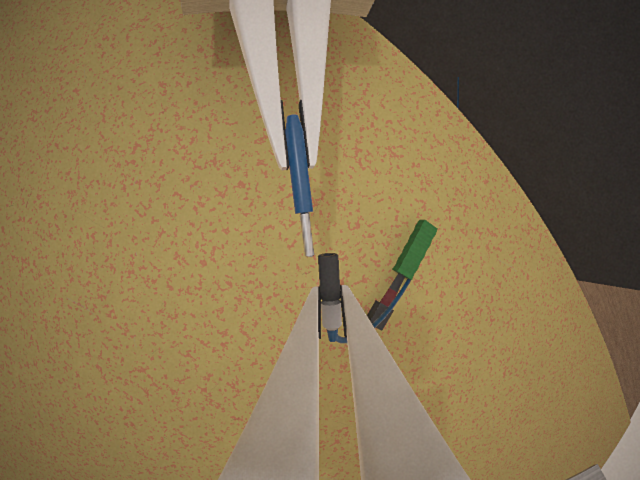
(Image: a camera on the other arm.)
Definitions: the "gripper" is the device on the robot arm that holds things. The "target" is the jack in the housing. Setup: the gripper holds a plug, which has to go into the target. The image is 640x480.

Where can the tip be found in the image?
(309, 256)
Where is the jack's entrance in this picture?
(328, 254)
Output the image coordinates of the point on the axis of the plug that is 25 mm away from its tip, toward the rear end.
(302, 195)
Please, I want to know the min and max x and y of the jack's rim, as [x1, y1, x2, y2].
[322, 253, 333, 256]
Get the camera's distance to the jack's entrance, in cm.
13.0 cm
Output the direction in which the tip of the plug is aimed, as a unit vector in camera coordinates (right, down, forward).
[0.13, 0.99, 0.04]
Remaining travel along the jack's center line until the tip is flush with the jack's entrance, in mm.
0 mm
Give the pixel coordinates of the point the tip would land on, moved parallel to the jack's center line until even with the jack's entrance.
(309, 257)
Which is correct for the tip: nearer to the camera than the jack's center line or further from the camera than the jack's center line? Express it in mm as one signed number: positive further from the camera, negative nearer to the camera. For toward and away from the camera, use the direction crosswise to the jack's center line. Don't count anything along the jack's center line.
-3
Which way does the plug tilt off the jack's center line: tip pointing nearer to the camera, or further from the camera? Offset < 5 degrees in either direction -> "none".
nearer
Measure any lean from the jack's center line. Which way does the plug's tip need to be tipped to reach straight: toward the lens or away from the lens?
Away from the lens, by 7°.
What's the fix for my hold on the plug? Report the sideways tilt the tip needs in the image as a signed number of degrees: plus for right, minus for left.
-4°
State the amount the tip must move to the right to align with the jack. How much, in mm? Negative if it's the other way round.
8
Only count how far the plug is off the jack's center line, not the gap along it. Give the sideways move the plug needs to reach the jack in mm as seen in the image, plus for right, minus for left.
+8 mm
